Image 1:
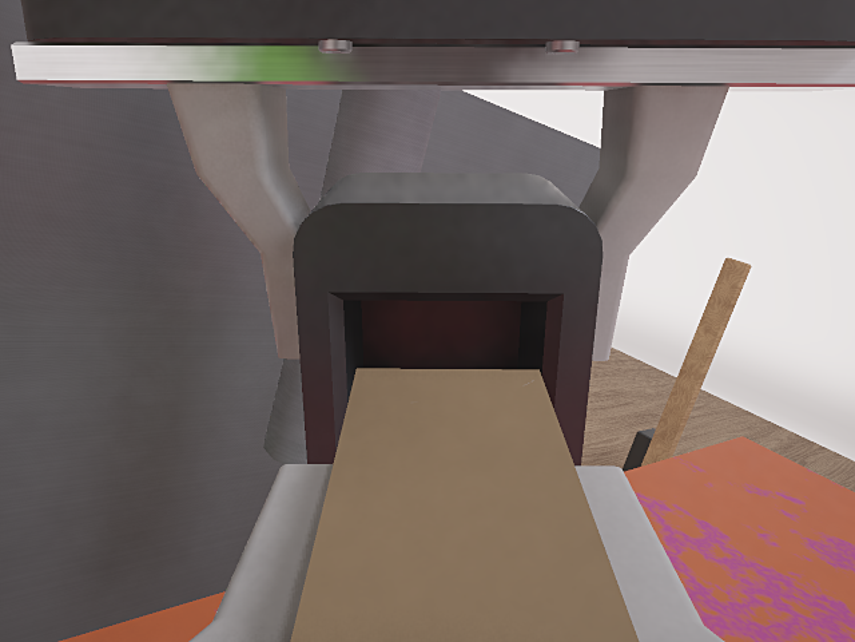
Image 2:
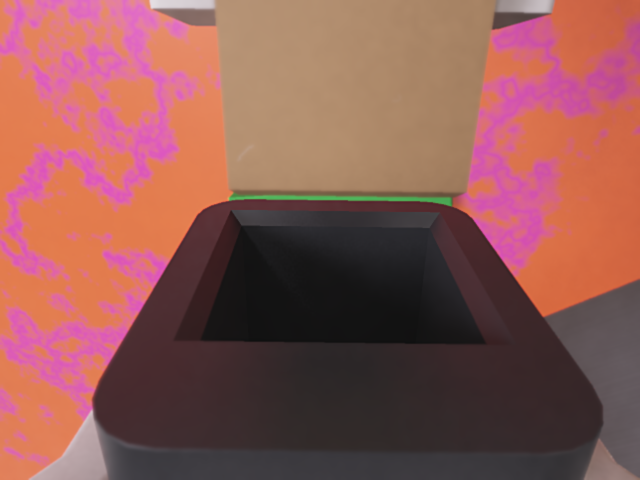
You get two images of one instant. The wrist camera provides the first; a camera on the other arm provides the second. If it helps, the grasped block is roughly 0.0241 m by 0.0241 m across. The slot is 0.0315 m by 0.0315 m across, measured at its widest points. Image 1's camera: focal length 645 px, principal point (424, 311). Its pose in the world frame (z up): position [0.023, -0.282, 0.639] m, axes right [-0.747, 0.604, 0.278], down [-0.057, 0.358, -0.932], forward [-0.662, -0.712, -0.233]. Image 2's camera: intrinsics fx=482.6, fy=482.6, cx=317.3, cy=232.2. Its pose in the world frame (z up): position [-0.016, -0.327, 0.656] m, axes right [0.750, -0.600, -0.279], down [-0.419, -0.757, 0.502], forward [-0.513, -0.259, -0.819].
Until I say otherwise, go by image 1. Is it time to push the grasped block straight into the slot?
Yes. It's lined up and straight, so push it straight in.
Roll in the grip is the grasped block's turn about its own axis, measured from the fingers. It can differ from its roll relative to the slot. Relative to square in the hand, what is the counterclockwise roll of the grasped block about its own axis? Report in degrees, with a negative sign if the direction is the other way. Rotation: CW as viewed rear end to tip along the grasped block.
0
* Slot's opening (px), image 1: (444, 397)
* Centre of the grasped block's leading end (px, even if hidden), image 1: (446, 444)
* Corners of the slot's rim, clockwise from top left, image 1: (341, 304), (549, 305), (536, 481), (349, 480)
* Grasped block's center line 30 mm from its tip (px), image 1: (454, 613)
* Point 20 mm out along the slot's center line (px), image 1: (447, 470)
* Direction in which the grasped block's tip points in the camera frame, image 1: [0.01, -0.35, 0.94]
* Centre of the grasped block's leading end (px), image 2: (342, 164)
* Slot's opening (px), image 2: (339, 260)
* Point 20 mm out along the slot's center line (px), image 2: (344, 112)
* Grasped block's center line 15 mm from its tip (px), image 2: (346, 34)
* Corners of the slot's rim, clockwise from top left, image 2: (241, 214), (430, 216), (491, 333), (196, 329)
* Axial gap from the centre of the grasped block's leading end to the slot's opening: 13.6 mm
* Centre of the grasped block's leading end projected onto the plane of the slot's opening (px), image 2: (339, 260)
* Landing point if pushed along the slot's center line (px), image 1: (444, 397)
